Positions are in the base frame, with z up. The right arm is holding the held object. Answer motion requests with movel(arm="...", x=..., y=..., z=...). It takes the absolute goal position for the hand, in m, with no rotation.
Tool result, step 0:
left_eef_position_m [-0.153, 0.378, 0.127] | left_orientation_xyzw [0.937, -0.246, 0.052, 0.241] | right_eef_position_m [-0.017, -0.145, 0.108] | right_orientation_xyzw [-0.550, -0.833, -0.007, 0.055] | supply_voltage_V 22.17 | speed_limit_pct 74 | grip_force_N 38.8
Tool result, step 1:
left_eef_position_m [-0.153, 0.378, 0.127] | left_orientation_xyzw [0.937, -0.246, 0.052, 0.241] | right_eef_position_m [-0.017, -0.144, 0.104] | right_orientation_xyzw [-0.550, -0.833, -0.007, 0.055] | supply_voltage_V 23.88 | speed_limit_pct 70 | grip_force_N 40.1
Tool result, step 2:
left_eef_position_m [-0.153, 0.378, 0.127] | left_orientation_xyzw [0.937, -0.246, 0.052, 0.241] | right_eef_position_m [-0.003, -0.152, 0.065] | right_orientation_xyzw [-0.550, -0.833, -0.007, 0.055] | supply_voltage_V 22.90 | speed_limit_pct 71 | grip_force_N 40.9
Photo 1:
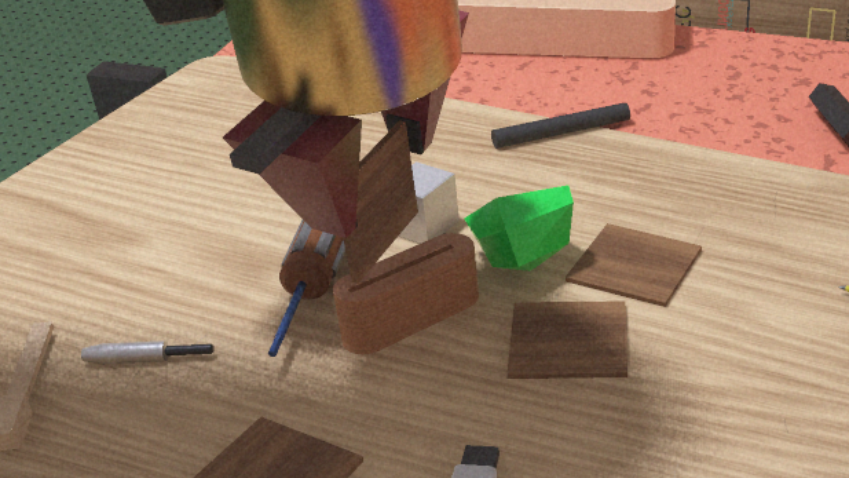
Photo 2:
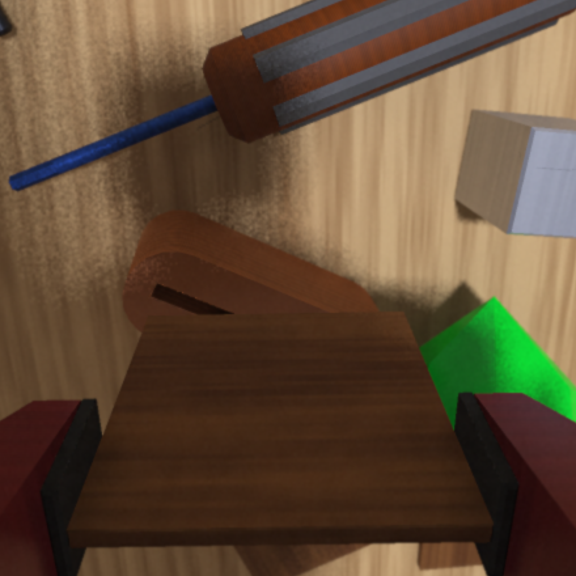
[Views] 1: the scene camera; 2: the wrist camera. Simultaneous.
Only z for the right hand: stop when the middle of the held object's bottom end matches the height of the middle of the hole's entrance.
movel(arm="right", x=-0.003, y=-0.152, z=0.057)
